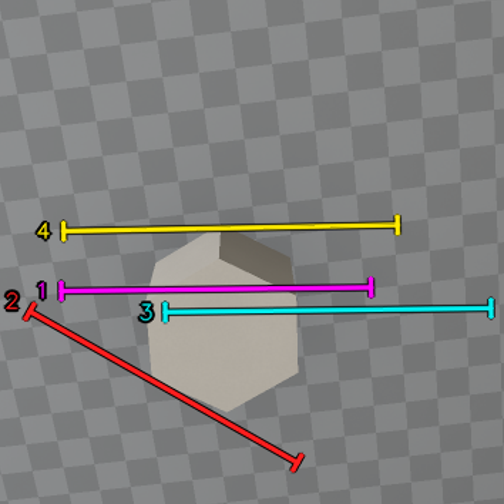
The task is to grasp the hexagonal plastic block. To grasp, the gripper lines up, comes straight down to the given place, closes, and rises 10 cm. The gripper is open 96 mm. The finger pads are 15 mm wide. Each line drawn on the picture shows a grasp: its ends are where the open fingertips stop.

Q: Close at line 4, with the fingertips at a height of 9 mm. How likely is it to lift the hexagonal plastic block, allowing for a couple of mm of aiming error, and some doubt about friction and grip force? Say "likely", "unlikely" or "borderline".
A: unlikely
